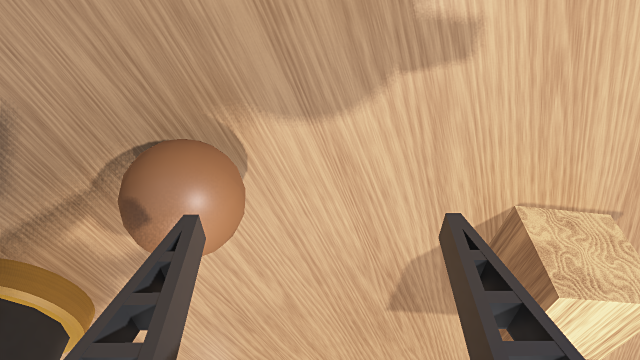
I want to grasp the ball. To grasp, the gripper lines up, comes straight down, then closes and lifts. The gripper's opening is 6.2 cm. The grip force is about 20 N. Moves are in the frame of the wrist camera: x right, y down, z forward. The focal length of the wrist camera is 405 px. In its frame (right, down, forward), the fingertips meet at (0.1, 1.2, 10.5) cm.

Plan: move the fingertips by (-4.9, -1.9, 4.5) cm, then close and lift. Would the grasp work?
No

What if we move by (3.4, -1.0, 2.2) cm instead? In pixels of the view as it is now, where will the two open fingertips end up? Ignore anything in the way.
(331, 186) and (530, 185)

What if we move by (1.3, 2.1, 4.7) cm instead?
(273, 267) and (438, 267)
